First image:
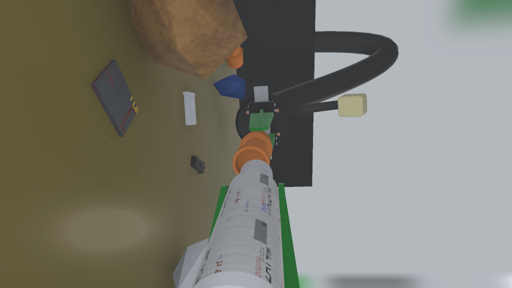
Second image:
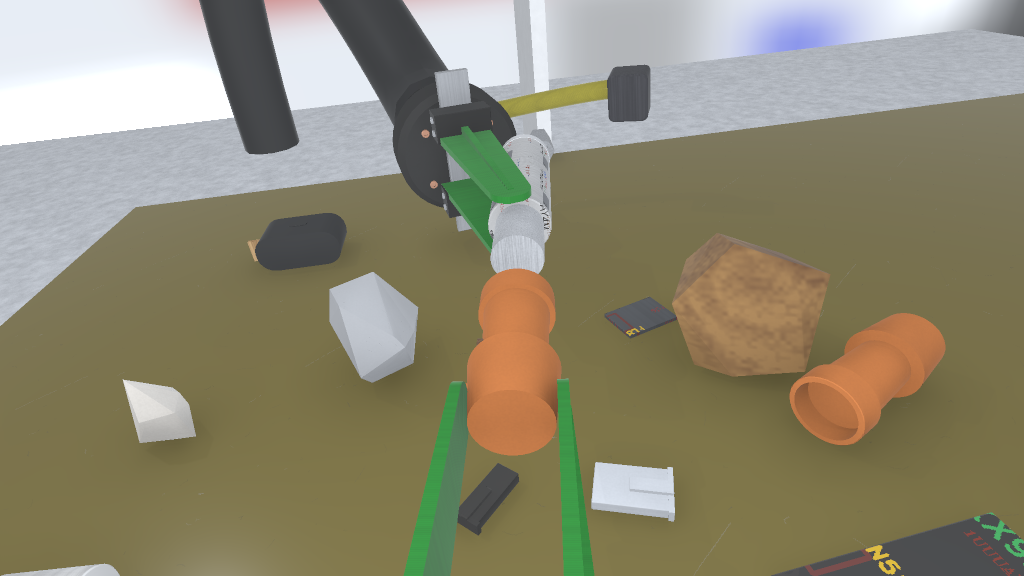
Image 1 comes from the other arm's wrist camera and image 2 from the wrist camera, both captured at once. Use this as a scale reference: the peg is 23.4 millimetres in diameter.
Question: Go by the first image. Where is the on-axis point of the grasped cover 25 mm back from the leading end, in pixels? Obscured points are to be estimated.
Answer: [253, 154]
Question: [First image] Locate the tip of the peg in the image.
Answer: [256, 175]
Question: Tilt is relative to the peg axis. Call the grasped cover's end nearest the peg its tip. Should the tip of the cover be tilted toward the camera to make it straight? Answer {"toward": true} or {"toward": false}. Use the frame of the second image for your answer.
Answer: {"toward": true}
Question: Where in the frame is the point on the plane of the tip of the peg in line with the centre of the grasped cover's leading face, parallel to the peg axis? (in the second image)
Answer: [519, 270]
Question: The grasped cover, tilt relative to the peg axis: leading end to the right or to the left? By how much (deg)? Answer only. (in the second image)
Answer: 0 degrees
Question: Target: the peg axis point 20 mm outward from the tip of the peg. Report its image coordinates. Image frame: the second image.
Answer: [515, 284]
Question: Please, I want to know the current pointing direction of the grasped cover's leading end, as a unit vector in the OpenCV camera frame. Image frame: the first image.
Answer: [-0.09, 0.26, -0.96]
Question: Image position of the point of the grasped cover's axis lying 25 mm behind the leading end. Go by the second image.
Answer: [515, 337]
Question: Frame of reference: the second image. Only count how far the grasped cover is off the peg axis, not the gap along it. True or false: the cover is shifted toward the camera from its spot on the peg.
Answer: False
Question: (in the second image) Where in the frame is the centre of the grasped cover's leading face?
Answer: [517, 300]
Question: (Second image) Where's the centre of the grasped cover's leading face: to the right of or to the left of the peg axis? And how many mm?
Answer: 1 mm right
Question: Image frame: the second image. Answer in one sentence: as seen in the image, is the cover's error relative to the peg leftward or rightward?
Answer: Its error is rightward.
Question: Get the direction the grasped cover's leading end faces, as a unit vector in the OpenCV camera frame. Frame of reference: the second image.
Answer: [0.03, -0.52, 0.86]
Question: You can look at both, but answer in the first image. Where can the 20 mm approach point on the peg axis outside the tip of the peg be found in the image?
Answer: [257, 166]
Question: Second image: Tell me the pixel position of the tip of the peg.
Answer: [517, 259]
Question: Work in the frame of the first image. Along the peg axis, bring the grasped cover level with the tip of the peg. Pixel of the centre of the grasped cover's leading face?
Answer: [248, 174]
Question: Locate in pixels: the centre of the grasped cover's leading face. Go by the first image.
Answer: [250, 164]
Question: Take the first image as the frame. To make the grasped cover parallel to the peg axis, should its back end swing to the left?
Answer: yes
